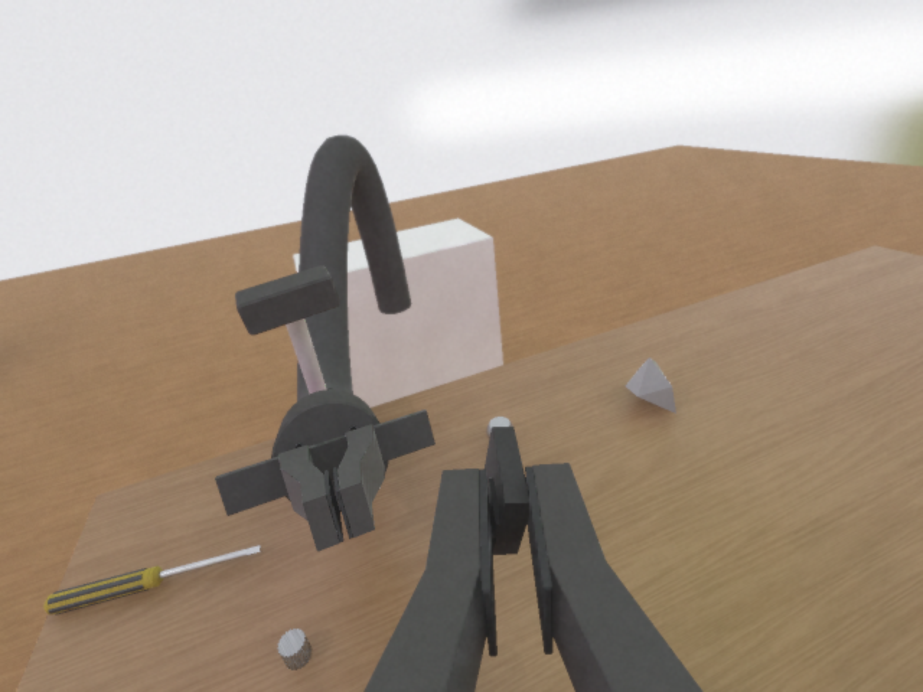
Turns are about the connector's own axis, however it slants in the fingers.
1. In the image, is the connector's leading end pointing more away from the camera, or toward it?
Away
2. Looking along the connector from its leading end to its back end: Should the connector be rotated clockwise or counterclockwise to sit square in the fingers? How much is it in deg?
Clockwise, 10.3°
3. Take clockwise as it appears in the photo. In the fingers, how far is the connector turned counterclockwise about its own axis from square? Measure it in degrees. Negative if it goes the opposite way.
-10.3
